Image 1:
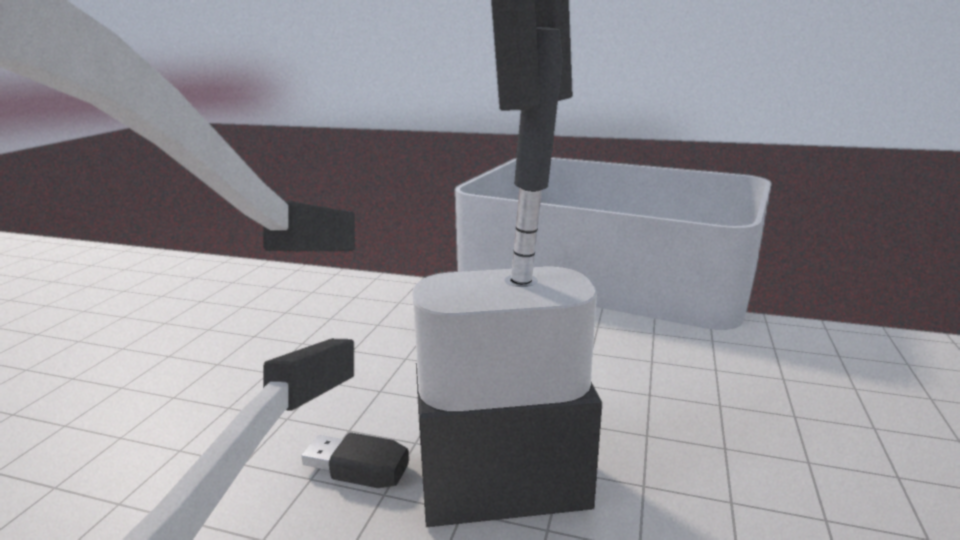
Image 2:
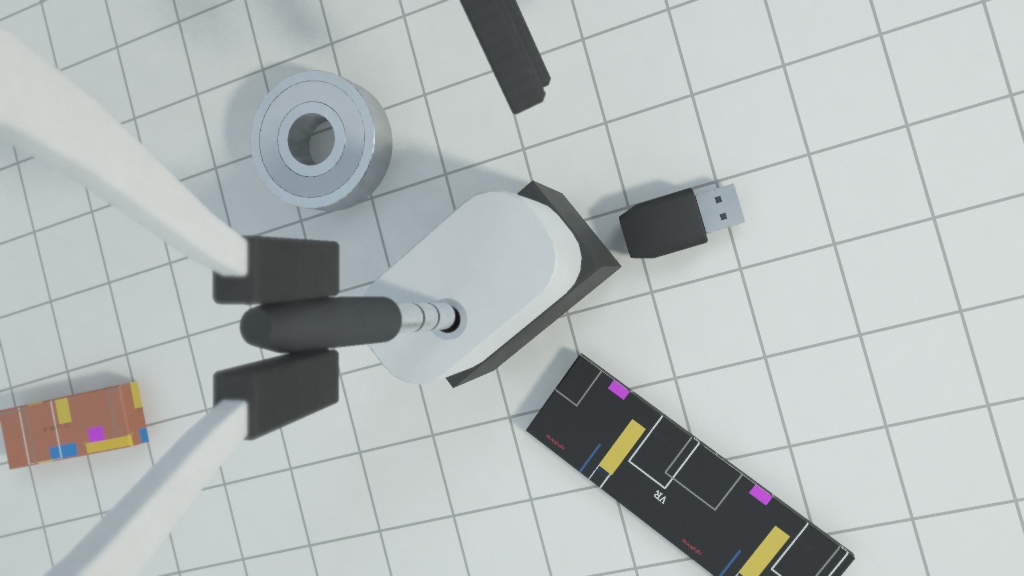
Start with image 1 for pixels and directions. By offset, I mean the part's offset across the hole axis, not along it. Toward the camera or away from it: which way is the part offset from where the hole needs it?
Toward
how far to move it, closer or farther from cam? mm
farther, 1.0 mm
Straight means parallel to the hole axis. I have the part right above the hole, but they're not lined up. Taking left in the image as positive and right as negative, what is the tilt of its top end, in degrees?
-4°
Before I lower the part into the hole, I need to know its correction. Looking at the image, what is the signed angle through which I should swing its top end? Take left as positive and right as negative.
4°
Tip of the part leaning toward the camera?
No
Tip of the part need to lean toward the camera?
Yes
